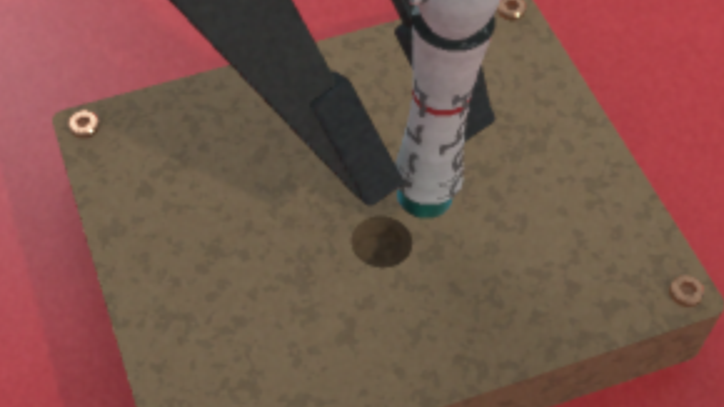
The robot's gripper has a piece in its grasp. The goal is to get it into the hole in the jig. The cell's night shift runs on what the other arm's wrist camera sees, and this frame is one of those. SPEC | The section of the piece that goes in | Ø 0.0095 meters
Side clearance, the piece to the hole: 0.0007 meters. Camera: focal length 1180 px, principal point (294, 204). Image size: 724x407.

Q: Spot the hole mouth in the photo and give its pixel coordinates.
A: (381, 241)

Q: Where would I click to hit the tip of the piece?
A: (424, 197)

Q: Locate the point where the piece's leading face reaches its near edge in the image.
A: (422, 218)

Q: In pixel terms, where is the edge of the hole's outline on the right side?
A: (412, 245)

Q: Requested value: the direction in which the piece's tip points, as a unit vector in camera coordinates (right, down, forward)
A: [0.00, 0.57, 0.82]

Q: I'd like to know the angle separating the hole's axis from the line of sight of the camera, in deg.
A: 33°

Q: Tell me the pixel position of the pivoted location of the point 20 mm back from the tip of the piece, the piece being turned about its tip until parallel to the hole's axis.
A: (434, 125)

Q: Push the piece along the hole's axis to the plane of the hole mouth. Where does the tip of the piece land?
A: (420, 223)

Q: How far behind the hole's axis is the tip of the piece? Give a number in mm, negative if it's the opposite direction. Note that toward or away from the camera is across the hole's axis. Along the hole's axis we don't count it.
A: 4.9

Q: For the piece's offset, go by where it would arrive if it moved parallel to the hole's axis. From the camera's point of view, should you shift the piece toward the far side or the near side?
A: The near side

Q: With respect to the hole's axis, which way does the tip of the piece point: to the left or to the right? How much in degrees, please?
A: left, 1°

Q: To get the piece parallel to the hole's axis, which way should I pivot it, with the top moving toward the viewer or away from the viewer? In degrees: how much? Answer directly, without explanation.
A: 0°

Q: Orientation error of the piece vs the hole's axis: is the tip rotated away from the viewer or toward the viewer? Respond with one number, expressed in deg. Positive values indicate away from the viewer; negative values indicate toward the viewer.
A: 0
